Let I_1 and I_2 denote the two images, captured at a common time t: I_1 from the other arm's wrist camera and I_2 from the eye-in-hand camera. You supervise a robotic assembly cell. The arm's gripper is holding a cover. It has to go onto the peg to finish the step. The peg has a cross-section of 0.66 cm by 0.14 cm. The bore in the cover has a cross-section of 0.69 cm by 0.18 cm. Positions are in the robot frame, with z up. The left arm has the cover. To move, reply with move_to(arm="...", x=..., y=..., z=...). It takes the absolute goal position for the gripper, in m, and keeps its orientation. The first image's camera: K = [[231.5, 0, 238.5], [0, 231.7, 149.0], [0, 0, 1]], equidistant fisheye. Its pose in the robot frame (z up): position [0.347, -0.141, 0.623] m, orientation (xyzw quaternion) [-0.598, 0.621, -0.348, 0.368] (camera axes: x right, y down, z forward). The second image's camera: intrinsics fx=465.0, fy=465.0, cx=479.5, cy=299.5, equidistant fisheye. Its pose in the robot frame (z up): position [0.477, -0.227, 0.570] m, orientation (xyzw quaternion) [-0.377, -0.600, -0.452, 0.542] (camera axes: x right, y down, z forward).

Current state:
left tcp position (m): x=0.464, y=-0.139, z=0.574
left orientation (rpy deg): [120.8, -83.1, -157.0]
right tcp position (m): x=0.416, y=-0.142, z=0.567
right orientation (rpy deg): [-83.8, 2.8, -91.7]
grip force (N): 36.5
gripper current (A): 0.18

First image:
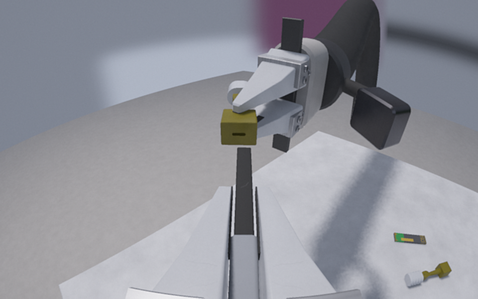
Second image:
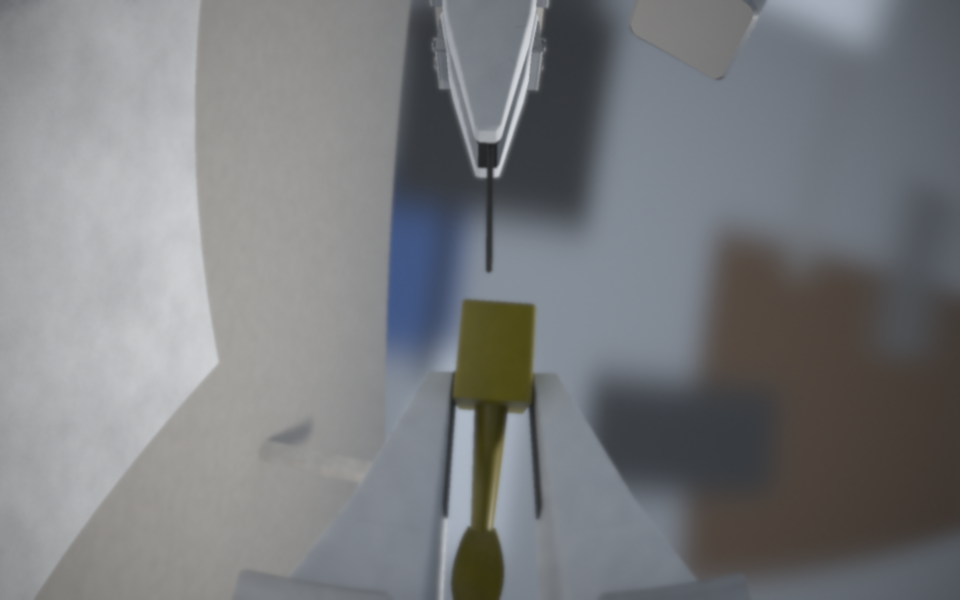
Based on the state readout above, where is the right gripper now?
x=0.416, y=-0.142, z=0.567
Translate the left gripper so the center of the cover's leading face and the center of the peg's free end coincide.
move_to(arm="left", x=0.455, y=-0.141, z=0.571)
